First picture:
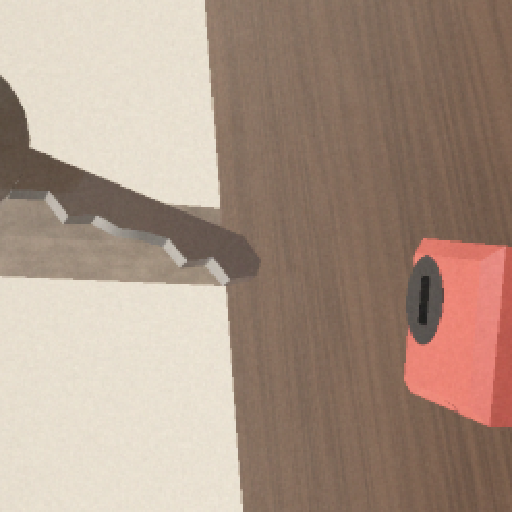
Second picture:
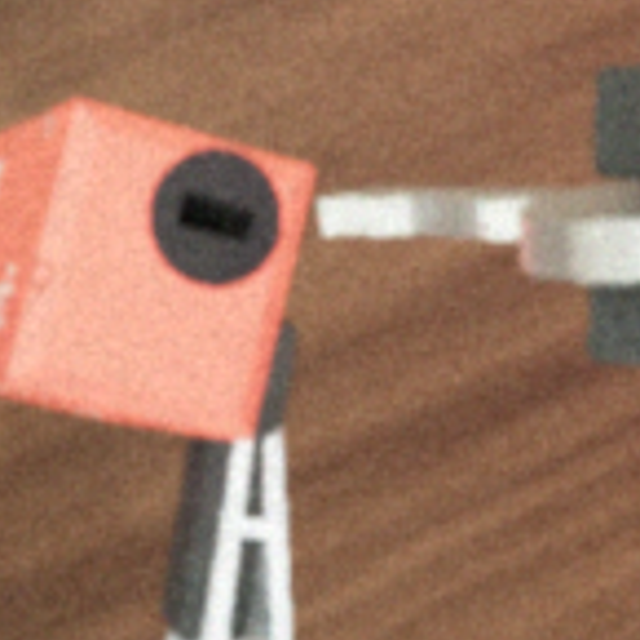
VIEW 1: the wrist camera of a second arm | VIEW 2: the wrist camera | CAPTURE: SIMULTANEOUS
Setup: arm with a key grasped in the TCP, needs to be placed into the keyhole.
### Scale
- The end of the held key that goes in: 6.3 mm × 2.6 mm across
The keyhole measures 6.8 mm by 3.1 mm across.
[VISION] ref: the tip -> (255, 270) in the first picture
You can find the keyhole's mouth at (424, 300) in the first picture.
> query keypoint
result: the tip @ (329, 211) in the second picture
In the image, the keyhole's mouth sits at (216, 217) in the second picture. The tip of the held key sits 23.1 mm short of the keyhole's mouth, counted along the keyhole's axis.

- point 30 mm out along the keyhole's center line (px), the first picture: (197, 287)
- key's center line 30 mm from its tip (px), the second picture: (597, 216)
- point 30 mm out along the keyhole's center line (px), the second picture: (328, 197)
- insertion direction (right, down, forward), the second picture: [-0.40, 0.04, 0.92]
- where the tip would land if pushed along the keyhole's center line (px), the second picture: (242, 225)
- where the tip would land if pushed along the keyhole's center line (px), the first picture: (425, 282)
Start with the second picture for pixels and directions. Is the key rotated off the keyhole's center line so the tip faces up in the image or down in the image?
up
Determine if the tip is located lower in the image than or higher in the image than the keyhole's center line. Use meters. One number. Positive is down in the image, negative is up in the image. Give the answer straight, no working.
0.001
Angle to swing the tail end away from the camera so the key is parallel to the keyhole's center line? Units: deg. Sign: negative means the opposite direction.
-17
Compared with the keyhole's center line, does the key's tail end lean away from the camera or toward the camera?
away
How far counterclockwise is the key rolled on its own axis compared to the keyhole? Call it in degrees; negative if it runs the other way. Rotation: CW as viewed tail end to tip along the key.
25
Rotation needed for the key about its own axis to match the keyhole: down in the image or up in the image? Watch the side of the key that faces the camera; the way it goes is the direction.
up
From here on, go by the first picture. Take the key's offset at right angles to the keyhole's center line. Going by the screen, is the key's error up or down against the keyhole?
The error is up on the screen.
